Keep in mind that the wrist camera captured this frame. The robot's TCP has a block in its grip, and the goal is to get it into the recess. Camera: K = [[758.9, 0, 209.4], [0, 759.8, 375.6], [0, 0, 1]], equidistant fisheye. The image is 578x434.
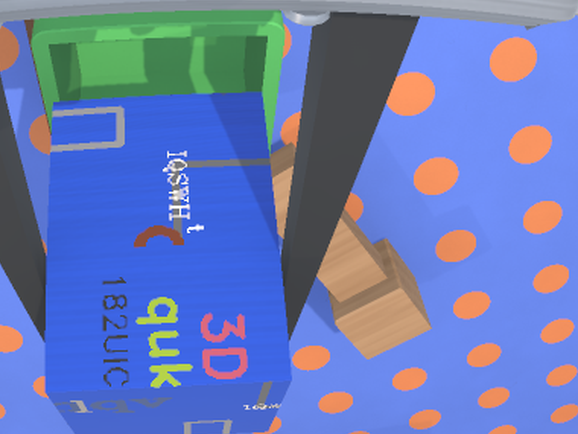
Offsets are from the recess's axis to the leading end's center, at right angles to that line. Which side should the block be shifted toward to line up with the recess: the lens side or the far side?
the lens side

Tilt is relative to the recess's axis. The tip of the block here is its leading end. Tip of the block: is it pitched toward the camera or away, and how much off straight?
Toward, 6°
